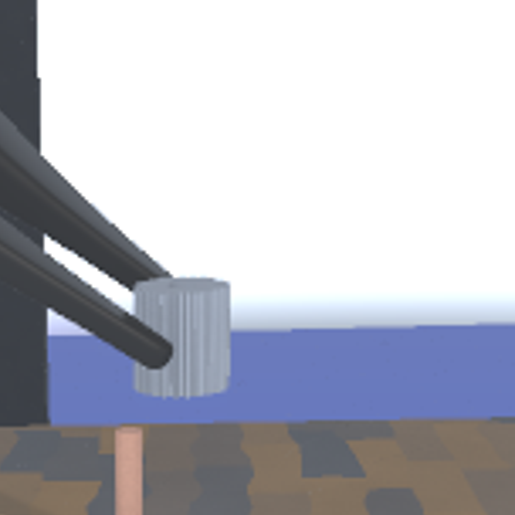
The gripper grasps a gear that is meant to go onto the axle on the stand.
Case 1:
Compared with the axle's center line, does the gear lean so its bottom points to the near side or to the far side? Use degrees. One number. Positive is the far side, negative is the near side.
0
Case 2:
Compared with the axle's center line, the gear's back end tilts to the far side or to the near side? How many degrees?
0°
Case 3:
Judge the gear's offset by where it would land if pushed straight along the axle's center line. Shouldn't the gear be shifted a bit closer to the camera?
Yes
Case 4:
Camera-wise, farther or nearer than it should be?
Farther
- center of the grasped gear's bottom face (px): x=181, y=386
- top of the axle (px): x=128, y=430
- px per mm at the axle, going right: 5.1
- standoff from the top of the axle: 0.25 cm
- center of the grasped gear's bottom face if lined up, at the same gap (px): x=128, y=418
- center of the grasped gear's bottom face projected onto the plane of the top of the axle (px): x=181, y=397
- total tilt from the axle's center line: 0°
